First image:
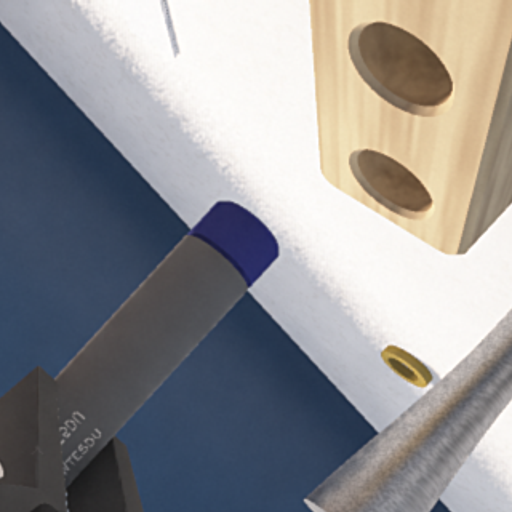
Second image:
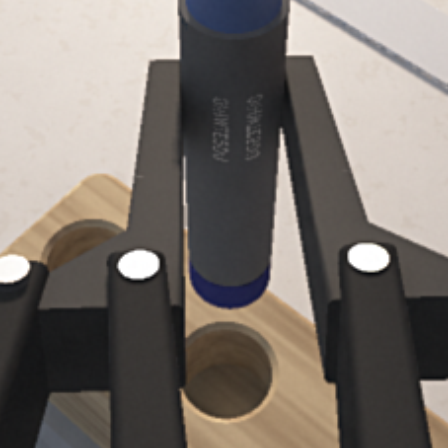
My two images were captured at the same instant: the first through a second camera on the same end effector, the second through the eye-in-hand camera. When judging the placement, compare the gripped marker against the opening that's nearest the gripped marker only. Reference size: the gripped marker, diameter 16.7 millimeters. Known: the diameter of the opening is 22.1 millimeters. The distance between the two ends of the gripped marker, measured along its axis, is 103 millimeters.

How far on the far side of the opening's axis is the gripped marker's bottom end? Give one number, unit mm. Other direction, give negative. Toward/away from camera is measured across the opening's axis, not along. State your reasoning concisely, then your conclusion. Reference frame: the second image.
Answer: The second image: leading end at [229, 274], opening at [225, 370]
The first image: leading end at [250, 226], opening at [399, 70]
Let g be the gap along the axis, d the offset away from the second image's camera, and s the offset to the right in the second image
s ≈ 0.6 mm
In the second image it looks 18.7 mm out along the axis: 0.42 g + 0.91 d = 18.7
In the first image it looks 37.8 mm out along the axis: 0.87 g + 0.43 d - 0.23 s = 37.8
Solving: g = 43.3 mm, d = 0.5 mm
Answer: 0.5
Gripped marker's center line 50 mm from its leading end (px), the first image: [82, 408]
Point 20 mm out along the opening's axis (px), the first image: [331, 144]
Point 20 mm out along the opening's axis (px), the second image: [226, 330]
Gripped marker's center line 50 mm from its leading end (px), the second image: [231, 125]
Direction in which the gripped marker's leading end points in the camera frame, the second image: [0.02, 0.67, 0.74]
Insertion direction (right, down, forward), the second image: [0.02, 0.67, 0.74]
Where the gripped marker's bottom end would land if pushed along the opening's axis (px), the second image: [228, 366]
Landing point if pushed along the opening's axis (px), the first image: [394, 68]

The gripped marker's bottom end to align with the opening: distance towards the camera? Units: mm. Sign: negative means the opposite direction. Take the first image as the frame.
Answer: 0.5

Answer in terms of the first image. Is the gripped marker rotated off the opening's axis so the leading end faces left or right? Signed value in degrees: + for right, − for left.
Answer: 0

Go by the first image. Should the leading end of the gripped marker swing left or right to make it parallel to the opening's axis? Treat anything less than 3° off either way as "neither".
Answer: neither
